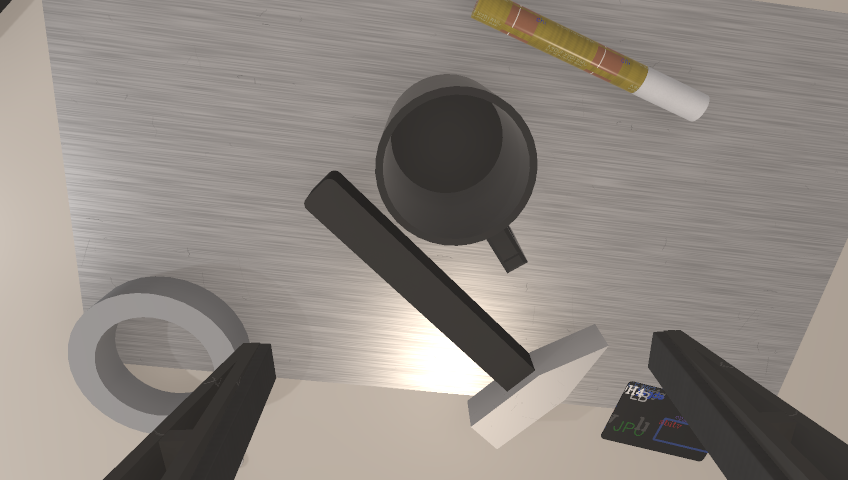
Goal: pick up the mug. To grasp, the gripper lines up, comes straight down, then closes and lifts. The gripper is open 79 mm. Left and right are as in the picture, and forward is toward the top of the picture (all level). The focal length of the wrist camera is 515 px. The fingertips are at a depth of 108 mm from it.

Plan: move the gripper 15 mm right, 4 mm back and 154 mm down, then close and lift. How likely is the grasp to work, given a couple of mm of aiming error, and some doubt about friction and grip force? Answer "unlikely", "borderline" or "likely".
unlikely
